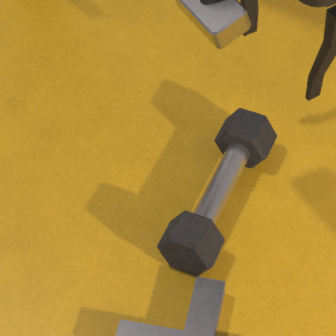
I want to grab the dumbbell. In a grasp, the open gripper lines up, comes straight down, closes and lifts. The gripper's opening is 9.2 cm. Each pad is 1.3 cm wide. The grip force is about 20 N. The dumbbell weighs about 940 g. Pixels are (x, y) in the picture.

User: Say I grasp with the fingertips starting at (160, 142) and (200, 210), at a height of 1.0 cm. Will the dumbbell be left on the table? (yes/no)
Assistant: yes
